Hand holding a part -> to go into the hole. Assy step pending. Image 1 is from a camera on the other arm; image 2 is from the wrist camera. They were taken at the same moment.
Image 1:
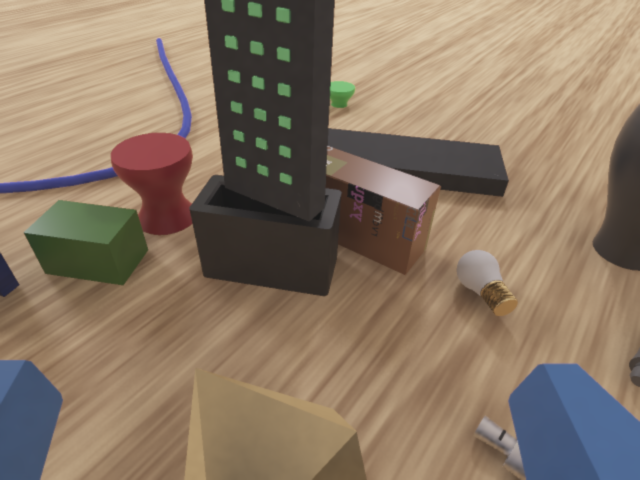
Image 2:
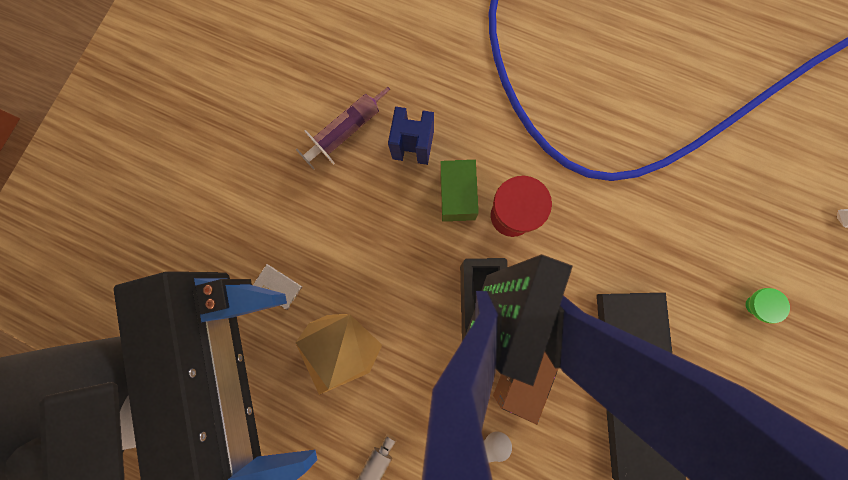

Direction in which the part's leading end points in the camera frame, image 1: [-0.04, 0.78, 0.62]
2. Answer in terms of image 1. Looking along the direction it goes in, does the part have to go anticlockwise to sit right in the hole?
Yes
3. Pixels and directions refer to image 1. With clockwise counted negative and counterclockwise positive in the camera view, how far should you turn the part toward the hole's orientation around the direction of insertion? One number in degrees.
+21°
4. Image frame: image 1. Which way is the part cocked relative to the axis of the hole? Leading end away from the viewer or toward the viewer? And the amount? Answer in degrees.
2 degrees toward
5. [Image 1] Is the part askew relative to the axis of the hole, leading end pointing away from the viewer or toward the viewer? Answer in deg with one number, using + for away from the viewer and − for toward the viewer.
-2
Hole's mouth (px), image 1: [267, 199]
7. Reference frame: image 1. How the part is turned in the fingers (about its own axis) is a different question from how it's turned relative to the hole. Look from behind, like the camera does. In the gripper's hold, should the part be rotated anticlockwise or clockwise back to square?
It should be rotated anticlockwise by 21 degrees.
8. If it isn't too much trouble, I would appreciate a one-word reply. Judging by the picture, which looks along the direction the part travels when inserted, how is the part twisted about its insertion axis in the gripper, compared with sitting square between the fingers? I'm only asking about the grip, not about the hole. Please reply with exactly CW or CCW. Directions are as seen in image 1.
CW
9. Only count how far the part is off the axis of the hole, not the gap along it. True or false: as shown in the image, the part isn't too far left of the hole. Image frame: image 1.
True
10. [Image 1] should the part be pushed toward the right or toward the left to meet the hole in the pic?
toward the left
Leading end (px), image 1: [273, 198]
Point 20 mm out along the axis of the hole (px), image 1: [265, 161]
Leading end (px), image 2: [483, 310]
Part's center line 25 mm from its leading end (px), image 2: [489, 311]
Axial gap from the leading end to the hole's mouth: 3.1 mm
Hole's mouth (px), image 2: [486, 304]
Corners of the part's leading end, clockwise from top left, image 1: [225, 188], [242, 177], [324, 208], [309, 222]
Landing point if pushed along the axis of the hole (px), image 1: [273, 203]
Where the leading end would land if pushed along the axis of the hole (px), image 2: [483, 310]
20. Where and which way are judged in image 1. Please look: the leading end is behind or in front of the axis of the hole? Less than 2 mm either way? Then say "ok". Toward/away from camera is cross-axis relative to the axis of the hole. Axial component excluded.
In front
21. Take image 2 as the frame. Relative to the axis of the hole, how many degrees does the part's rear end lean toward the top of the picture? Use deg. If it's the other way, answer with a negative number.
0
